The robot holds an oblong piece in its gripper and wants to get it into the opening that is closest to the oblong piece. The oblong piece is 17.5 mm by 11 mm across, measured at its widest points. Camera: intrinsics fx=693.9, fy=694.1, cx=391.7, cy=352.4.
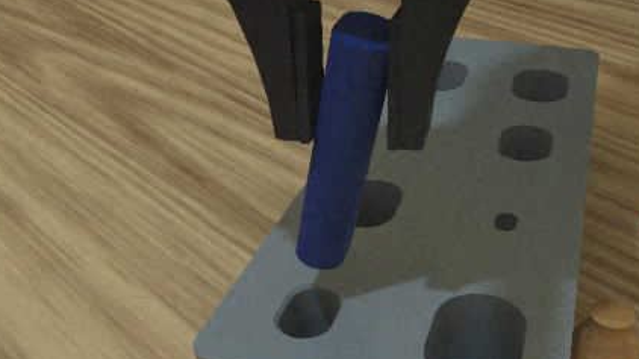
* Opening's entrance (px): [310, 309]
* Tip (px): [324, 246]
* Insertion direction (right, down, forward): [-0.01, 0.74, 0.67]
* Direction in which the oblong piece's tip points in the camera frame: [-0.23, 0.68, 0.70]
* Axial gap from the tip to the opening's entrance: 11.6 mm
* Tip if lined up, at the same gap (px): [306, 268]
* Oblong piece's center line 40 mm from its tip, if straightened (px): [311, 69]
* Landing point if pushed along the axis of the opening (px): [327, 286]
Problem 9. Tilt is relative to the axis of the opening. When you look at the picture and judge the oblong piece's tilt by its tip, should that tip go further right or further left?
The tip should go further right.
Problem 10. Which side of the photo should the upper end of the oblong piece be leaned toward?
The left.
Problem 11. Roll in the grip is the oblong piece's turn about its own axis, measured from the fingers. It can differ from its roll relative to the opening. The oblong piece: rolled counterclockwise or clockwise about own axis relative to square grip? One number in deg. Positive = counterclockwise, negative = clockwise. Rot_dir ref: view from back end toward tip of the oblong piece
-4
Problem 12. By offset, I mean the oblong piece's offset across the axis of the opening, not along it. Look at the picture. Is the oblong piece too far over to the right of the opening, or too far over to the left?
right
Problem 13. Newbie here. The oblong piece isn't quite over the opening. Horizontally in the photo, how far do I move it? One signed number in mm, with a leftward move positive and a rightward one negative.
+4.3 mm
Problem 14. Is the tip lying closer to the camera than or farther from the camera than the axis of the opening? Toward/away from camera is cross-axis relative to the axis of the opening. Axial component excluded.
Farther
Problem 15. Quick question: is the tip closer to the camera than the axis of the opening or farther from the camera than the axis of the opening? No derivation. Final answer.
Farther
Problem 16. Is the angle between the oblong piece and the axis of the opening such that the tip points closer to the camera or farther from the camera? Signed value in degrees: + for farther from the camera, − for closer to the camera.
+5
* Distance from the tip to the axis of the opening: 9.3 mm
